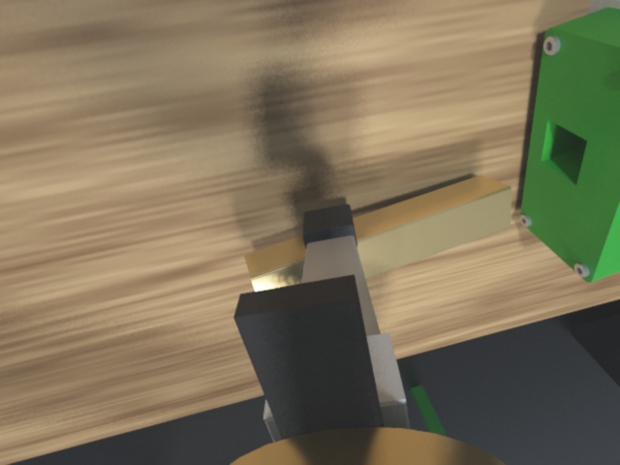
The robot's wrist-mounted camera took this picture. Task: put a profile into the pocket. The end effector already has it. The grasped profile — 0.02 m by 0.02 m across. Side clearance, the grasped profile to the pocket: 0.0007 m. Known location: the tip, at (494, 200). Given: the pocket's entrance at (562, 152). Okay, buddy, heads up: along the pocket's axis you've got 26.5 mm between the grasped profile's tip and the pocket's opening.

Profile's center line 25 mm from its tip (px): (446, 217)
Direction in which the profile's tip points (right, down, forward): [0.94, -0.32, 0.16]
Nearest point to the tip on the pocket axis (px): (502, 174)
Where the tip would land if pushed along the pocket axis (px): (549, 180)
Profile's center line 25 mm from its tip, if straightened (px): (443, 219)

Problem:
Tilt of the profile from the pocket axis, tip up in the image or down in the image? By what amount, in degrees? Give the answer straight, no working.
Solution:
1° down

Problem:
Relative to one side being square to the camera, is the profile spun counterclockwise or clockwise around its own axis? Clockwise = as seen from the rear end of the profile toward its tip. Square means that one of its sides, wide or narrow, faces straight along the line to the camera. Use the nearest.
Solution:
Clockwise

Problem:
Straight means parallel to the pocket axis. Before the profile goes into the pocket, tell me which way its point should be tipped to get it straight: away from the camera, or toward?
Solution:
Toward

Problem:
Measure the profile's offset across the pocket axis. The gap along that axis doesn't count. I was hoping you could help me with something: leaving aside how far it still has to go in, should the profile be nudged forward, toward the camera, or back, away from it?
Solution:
forward

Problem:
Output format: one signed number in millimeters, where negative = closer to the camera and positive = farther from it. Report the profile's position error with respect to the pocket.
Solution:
14.7

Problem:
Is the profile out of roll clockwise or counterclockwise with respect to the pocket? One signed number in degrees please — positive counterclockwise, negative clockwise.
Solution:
13

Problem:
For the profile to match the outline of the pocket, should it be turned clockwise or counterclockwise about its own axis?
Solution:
Clockwise
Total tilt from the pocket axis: 9°
